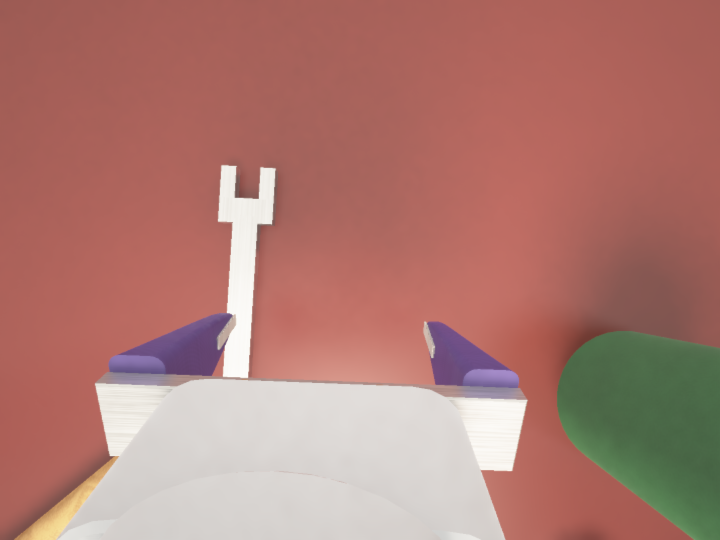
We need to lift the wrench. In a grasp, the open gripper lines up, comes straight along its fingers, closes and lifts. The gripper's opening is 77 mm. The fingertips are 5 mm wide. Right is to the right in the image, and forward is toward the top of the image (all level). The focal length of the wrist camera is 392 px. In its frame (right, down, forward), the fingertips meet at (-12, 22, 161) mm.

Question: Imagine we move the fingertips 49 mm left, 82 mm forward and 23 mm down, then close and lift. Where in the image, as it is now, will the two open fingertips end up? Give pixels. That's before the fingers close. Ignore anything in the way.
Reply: (148, 141) and (311, 148)

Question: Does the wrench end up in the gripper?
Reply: No.
